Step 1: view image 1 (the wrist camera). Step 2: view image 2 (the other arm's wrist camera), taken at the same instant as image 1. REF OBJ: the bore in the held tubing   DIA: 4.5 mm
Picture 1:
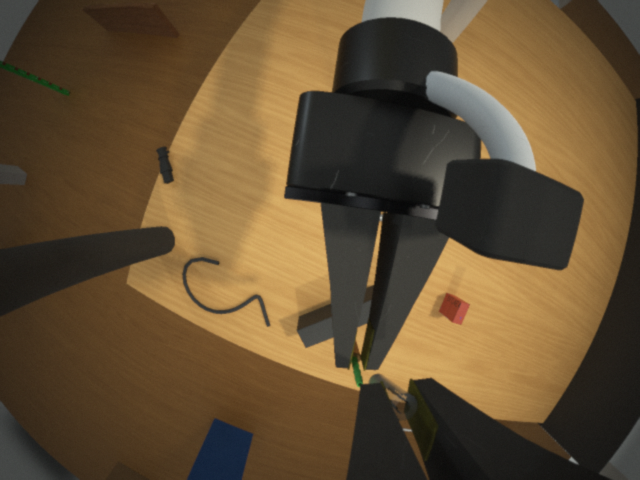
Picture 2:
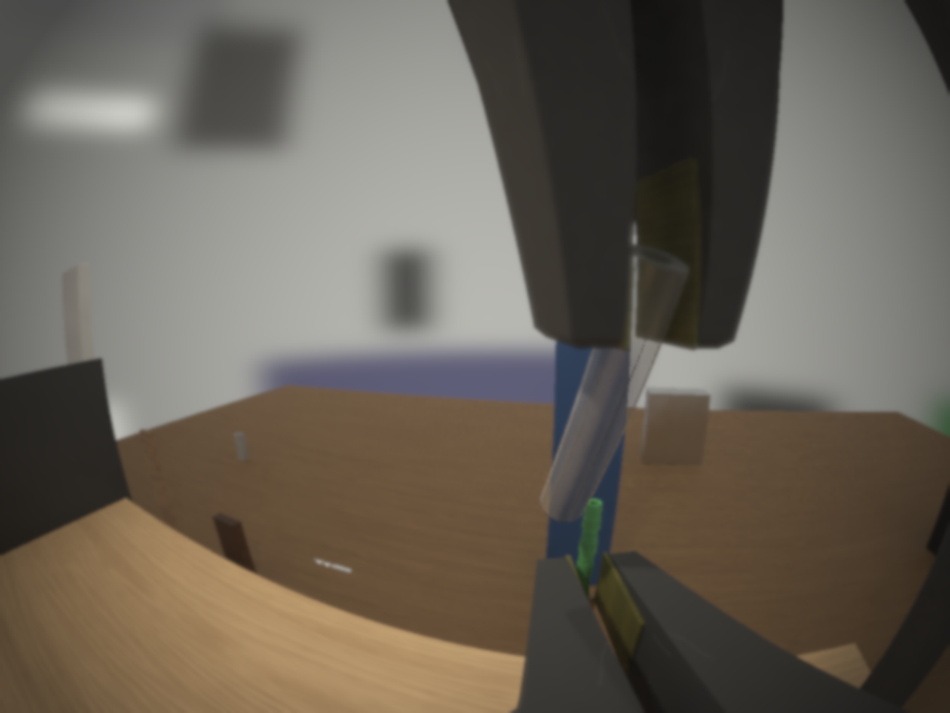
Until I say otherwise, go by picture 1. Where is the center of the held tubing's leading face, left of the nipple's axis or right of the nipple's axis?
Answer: Right

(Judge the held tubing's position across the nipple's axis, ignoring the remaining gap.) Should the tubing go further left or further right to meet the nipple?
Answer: left

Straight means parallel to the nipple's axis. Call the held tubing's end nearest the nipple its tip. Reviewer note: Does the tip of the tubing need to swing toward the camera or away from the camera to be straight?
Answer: The tip needs to swing 26° toward the camera.

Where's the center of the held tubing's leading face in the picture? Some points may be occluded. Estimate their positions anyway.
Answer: (377, 382)

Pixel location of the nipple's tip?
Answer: (360, 384)

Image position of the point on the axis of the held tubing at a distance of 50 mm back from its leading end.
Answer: (402, 406)

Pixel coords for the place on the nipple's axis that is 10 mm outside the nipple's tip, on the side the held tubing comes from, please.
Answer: (362, 396)

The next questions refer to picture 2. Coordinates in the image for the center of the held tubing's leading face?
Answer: (562, 503)

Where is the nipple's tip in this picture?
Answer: (594, 502)

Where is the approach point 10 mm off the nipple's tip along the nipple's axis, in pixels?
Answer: (599, 459)

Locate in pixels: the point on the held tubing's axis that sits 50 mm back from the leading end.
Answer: (655, 259)

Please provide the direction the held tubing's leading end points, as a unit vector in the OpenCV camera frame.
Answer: [-0.12, 0.82, 0.56]

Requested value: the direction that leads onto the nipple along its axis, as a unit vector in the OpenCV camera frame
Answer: [-0.01, 0.99, 0.16]

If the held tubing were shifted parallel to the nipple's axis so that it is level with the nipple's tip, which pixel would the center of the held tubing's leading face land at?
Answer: (561, 512)

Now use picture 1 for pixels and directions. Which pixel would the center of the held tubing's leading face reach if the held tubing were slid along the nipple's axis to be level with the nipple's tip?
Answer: (376, 380)

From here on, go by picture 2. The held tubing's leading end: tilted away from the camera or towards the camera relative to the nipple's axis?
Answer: Away

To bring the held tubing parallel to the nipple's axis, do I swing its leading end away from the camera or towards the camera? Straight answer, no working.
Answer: Towards
